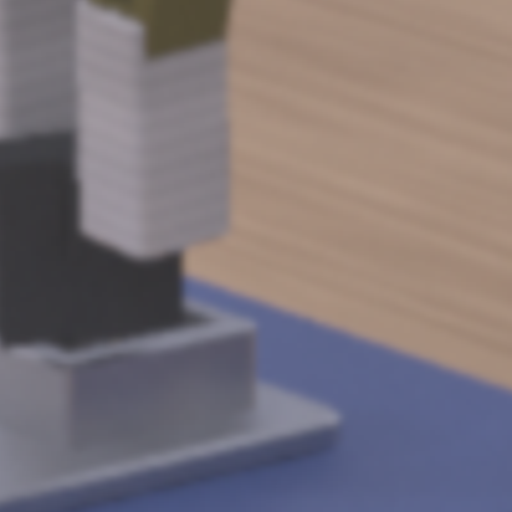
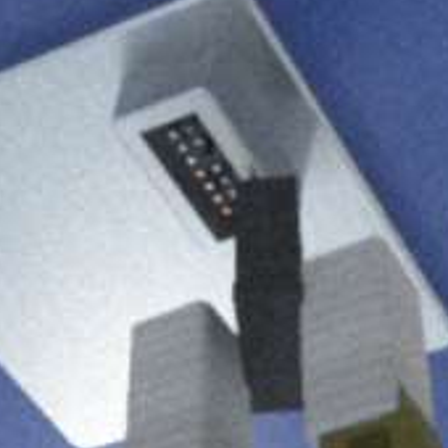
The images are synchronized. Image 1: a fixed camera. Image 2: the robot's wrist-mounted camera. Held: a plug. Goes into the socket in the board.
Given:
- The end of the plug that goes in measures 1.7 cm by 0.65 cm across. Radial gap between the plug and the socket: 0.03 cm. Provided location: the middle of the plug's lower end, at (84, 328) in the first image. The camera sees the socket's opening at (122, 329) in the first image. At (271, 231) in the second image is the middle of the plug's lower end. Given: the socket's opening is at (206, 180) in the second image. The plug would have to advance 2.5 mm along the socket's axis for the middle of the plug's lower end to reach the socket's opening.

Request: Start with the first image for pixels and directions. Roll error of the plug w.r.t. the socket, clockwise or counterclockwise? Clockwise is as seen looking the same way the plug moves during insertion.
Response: clockwise
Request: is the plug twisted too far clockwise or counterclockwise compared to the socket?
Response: clockwise
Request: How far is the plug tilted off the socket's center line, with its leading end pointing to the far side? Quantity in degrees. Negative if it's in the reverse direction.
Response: 5.7
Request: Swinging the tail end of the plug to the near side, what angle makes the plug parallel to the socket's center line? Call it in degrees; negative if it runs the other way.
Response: -5.7
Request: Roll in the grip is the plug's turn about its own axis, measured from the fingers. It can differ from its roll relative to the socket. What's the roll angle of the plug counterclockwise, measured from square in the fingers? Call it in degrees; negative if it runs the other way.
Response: -23.0
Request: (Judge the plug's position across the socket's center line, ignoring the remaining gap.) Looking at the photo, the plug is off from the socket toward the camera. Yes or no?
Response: Yes
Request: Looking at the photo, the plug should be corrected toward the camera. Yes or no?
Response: No
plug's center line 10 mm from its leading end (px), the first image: (81, 224)
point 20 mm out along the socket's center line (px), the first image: (121, 117)
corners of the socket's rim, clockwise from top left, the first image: (22, 336), (173, 303), (222, 321), (70, 355)
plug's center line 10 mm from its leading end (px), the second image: (273, 298)
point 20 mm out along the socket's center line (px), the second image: (185, 311)
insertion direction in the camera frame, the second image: [0.09, -0.69, 0.72]
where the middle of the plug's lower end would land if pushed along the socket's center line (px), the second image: (273, 216)
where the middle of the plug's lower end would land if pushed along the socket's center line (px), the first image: (84, 354)
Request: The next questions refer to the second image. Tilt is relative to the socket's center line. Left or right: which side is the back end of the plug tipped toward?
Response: Right
